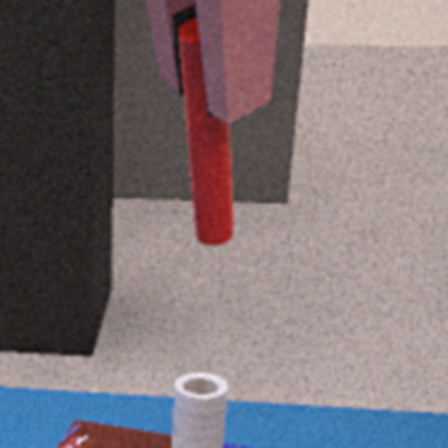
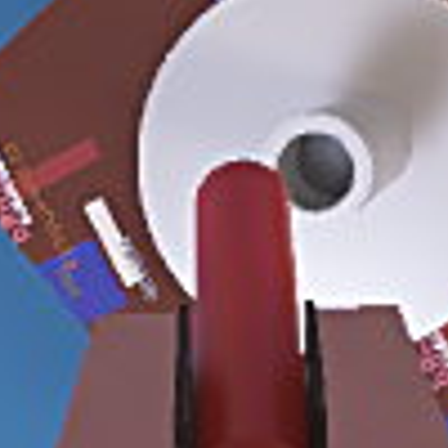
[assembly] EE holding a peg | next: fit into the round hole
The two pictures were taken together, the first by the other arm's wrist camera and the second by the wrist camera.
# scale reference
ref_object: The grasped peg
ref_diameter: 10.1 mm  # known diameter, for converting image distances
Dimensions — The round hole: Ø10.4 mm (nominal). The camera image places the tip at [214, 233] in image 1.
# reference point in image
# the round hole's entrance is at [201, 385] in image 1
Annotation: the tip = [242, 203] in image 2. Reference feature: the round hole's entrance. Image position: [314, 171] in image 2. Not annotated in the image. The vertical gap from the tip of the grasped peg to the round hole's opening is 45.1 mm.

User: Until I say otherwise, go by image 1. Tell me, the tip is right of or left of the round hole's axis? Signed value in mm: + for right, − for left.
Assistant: 0.9

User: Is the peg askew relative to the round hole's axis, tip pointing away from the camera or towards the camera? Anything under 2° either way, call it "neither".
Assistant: Away

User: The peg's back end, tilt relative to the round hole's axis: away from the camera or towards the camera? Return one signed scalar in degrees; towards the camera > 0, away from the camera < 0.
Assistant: 20.4

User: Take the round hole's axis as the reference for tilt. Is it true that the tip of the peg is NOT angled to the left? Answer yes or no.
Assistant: yes

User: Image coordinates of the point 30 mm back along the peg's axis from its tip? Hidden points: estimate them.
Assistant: [208, 136]

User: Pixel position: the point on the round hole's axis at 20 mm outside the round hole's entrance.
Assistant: [205, 321]

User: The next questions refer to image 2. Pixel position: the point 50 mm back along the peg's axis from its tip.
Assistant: [251, 443]

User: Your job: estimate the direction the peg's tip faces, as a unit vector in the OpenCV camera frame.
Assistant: [0.06, -0.46, 0.89]

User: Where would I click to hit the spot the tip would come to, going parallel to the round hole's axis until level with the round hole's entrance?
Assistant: [314, 162]

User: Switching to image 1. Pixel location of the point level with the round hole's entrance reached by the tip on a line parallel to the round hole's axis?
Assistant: [204, 384]
